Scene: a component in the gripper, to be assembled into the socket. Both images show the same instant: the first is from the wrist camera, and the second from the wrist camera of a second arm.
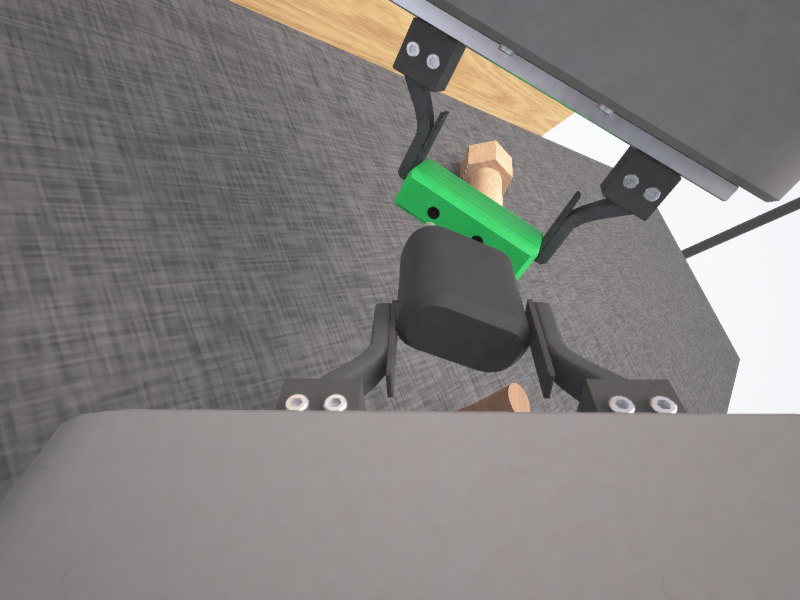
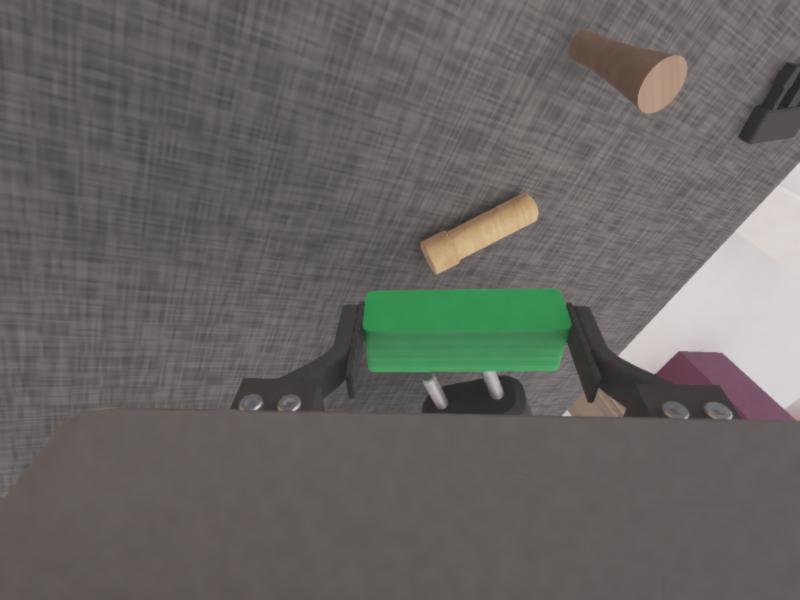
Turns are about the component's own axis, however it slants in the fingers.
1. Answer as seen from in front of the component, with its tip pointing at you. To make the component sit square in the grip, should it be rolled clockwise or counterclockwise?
clockwise
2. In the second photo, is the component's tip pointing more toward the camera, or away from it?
toward
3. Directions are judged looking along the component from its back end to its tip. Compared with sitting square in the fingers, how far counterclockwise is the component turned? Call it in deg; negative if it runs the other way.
-26
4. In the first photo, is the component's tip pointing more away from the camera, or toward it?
away
